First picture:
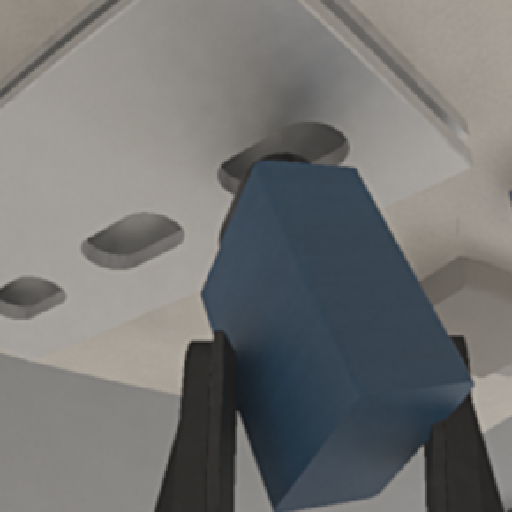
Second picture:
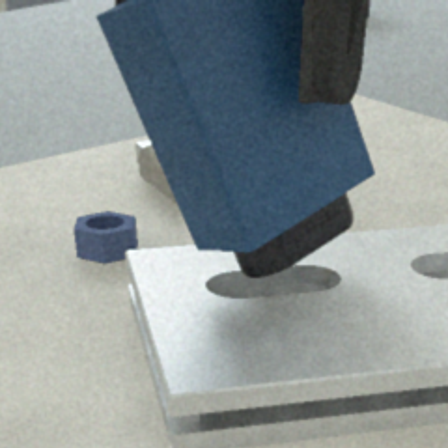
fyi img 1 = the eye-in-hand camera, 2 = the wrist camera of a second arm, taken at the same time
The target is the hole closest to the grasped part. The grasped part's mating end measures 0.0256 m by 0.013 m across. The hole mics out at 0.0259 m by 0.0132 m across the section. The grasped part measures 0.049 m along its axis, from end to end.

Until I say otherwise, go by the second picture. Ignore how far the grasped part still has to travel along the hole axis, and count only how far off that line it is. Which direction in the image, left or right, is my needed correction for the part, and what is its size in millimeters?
Left, 5.0 mm
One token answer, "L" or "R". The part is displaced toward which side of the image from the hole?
R
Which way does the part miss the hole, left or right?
right
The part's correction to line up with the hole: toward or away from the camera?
Toward
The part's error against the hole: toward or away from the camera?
Away
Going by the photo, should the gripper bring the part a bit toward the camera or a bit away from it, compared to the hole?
A bit toward the camera, 3.0 mm.
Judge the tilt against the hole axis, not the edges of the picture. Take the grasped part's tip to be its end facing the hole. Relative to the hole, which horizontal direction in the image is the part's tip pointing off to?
Right
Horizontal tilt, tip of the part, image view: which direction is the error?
Right
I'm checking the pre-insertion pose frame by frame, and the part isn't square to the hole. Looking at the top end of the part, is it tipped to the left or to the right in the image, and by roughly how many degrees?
To the left, about 21°
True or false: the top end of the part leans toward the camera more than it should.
False
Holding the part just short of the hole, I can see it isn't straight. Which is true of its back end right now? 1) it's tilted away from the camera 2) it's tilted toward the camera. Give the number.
1
